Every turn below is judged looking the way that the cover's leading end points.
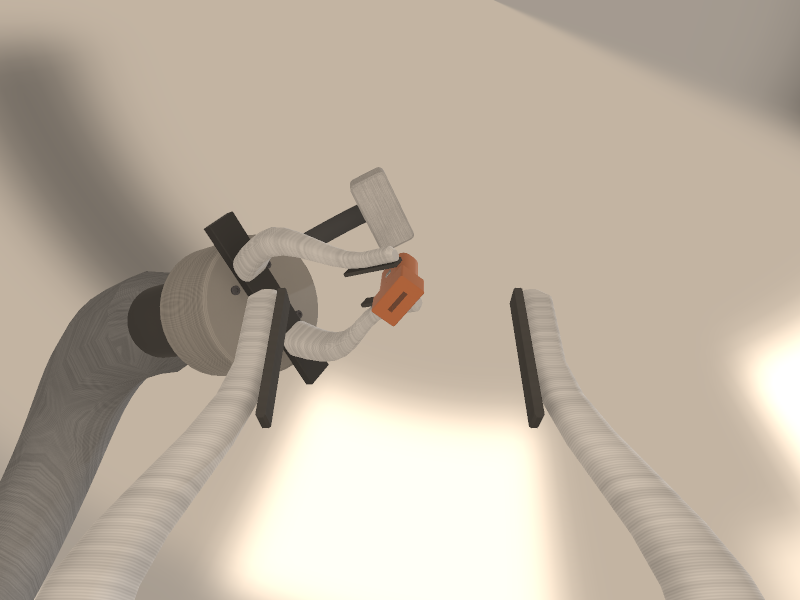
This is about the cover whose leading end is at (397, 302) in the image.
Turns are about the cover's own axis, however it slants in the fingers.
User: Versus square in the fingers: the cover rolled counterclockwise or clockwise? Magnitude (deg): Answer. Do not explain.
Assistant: 27° clockwise
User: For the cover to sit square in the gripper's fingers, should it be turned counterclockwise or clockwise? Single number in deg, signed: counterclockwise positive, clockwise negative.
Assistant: 27
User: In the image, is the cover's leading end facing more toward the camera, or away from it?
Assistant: toward
